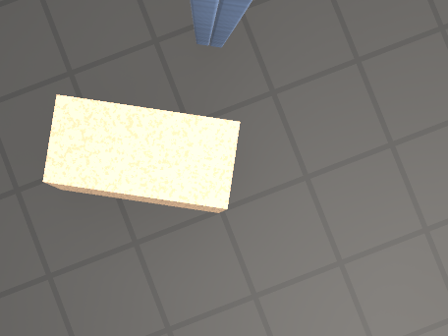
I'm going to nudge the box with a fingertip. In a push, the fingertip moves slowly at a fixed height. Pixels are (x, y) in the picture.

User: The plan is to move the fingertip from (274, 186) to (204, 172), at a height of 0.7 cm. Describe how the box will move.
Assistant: It slides along with almost no turn.
